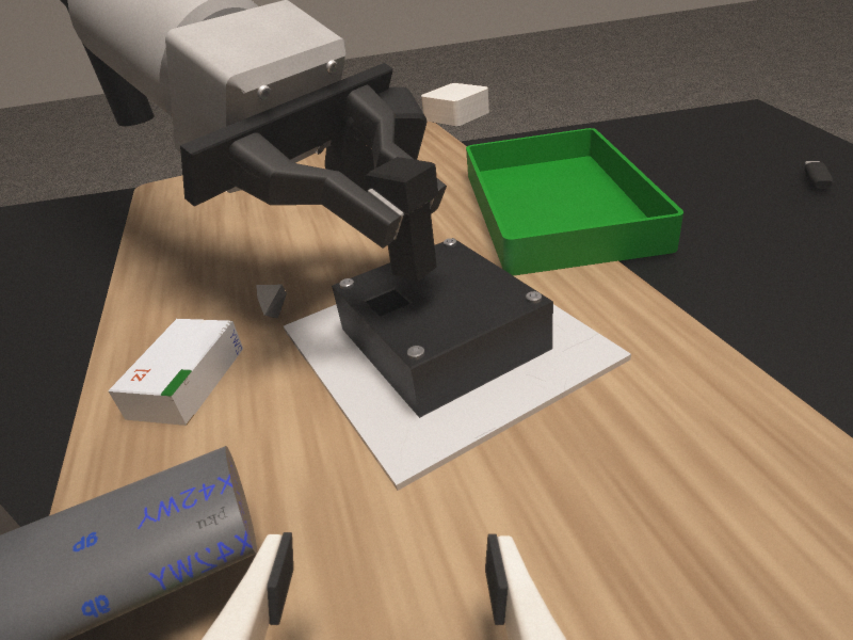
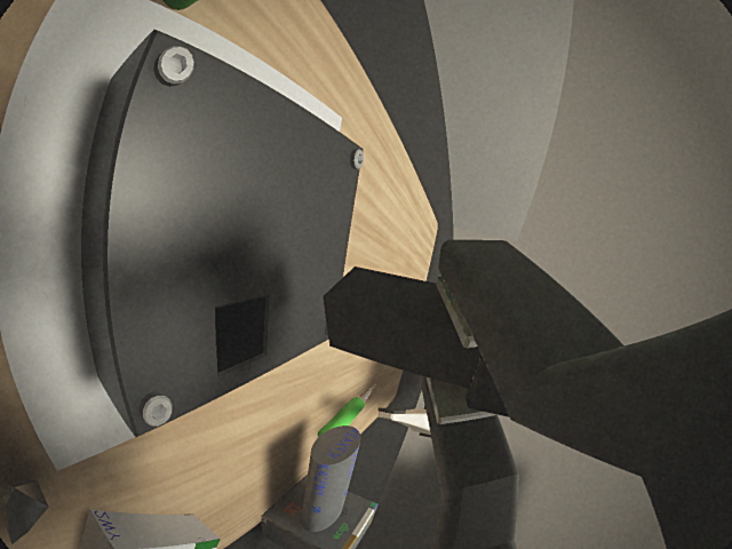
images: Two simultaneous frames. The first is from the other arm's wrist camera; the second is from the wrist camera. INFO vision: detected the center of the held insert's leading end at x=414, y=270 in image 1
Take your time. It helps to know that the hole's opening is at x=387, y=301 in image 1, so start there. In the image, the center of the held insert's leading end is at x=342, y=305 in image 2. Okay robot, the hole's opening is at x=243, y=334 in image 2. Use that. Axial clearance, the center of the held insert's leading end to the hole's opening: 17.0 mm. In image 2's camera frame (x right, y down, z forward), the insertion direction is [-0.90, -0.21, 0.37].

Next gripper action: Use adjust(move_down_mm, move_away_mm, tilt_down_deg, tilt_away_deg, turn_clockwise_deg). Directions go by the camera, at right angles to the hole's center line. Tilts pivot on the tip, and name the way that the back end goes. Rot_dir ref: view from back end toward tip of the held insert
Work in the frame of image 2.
adjust(13.3, -6.8, 1, 0, 22)
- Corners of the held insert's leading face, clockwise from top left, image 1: x=392, y=274, x=411, y=260, x=436, y=267, x=417, y=282
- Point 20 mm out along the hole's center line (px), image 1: x=379, y=260
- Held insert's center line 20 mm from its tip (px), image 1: x=408, y=225
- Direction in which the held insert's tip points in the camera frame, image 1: [0.11, 0.81, 0.58]
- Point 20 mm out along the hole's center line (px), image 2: x=319, y=369
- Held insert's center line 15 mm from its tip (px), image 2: x=409, y=323
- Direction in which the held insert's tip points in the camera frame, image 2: [-0.91, -0.20, 0.37]
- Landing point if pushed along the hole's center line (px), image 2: x=281, y=287
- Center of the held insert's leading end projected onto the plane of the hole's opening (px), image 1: x=419, y=305
